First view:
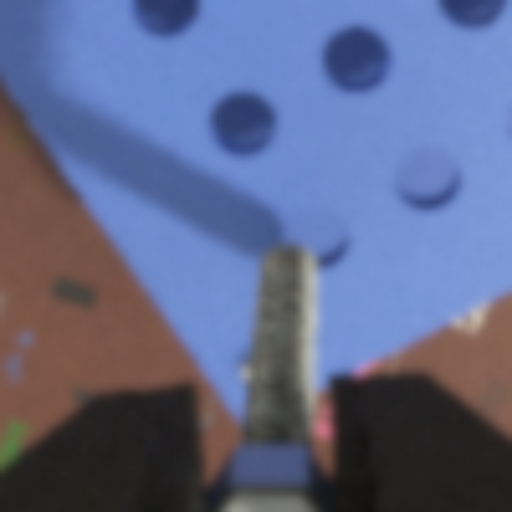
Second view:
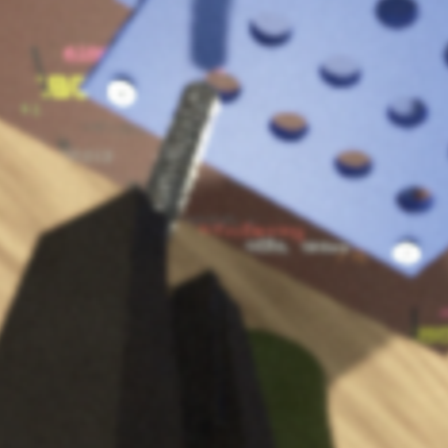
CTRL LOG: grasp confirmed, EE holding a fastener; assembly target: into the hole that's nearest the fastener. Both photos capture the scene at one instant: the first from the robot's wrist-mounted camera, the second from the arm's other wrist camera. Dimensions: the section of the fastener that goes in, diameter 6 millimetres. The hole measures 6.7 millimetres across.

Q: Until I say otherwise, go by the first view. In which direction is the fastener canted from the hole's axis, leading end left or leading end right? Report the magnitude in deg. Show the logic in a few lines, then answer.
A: Leading end at (288,267)
30 mm back along its center line: (276,437)
If it were straight, that would be at (290,418)
The difference has a component of 14.6 px left
At about 12.34 px/mm, that's 14.6 / 12.34 = 1.2 mm
Its back end leans asin(1.2 / 30) = 2° that way, so its leading end points right
=> 2° right
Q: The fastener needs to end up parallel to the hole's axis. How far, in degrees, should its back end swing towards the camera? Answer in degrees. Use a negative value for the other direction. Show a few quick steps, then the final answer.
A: If it were straight, the fastener would be seen about 24° from end-on
It's seen about 27° from end-on
Its back end leans 27 - 24 = 3° away from the camera, so its leading end points towards the camera
=> 3
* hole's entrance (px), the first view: (316,239)
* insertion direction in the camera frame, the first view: [0.00, -0.45, 0.89]
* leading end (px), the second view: (201,93)
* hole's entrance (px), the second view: (221,88)
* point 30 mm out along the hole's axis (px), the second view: (188,228)
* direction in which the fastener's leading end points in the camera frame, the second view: [0.25, -0.63, 0.73]
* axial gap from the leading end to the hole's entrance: 3.9 mm
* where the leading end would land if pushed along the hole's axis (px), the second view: (205,77)
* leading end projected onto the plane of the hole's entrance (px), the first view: (288,251)
